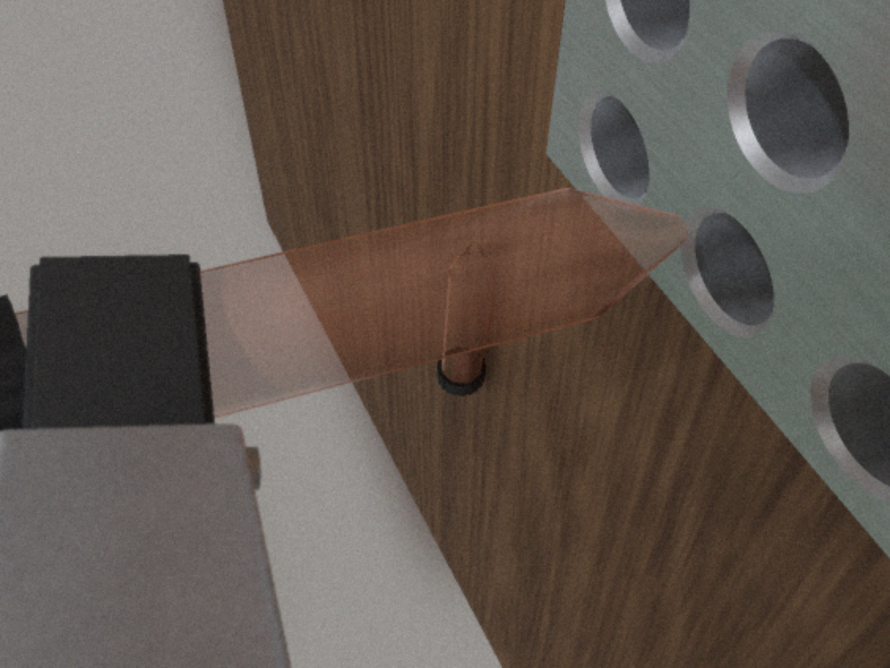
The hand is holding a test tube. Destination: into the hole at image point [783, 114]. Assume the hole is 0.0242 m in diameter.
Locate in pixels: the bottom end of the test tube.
(674, 230)
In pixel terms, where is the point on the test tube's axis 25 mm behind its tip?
(552, 260)
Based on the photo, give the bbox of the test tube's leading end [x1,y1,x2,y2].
[662, 214, 687, 246]
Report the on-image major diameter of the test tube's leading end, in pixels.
33
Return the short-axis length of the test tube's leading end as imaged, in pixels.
24
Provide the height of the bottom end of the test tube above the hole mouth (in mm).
20.0
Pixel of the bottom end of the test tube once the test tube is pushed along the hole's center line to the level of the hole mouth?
(780, 191)
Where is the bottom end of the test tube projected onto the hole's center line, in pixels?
(672, 155)
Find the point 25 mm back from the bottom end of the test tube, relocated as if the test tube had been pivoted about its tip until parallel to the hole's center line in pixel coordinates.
(542, 279)
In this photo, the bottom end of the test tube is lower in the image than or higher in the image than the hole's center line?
lower
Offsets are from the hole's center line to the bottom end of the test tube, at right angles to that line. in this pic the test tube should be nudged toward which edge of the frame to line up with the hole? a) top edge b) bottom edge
a
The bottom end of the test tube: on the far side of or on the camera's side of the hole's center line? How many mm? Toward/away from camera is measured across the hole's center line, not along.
7.6 mm to the far side
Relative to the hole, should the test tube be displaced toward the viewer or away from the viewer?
Toward the viewer
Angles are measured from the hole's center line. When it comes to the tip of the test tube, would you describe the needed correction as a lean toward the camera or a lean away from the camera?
Toward
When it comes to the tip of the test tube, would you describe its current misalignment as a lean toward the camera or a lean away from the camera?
Away
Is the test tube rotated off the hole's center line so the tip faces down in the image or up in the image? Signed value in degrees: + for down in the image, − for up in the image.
+6
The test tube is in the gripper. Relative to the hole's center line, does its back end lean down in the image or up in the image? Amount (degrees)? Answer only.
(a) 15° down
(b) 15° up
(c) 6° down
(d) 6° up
d
